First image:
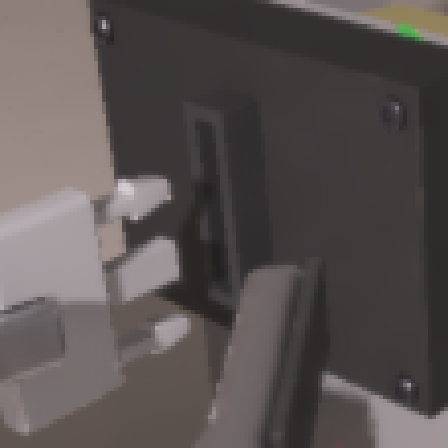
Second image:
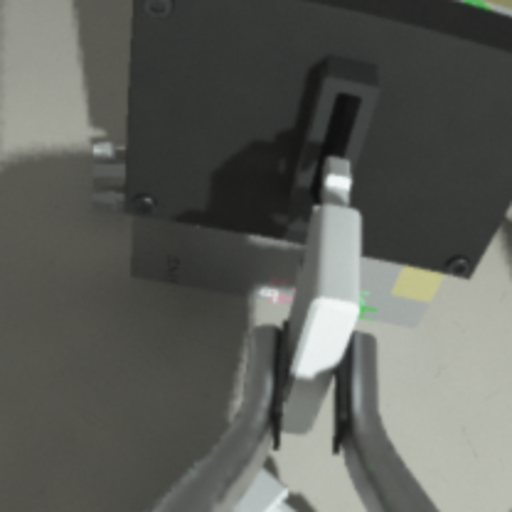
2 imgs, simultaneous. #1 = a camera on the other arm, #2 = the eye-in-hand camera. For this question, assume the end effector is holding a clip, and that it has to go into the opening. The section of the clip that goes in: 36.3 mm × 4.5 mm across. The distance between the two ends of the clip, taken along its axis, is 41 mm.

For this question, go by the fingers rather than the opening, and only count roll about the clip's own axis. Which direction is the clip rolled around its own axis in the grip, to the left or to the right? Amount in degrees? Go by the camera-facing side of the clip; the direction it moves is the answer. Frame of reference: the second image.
7 deg right

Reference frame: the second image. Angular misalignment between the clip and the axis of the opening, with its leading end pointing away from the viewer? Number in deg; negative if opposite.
0

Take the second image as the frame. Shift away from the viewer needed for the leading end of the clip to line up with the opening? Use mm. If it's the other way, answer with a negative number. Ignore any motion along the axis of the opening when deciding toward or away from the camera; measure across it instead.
-5.6

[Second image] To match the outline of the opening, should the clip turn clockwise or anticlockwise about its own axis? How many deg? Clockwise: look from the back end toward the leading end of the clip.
1 deg clockwise
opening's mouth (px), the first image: (214, 210)
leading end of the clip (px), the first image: (172, 256)
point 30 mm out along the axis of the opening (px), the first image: (92, 263)
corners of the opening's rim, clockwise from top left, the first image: (195, 118), (213, 124), (232, 296), (215, 289)
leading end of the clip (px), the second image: (321, 218)
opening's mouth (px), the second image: (329, 163)
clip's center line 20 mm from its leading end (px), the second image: (317, 288)
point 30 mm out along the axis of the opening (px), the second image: (324, 262)
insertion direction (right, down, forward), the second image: [0.12, -0.82, 0.56]
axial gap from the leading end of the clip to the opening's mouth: 11.7 mm
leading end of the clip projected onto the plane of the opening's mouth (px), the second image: (323, 183)
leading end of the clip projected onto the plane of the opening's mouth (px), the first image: (217, 236)

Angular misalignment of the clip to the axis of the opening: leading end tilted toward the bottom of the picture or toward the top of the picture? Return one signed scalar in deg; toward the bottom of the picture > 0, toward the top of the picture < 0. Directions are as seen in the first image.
0

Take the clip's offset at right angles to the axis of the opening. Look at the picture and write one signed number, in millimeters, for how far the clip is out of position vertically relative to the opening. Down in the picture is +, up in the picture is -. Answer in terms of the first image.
+4.9 mm

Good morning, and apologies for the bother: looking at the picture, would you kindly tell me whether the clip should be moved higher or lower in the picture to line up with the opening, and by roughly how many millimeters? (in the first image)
Higher, by 4.9 mm
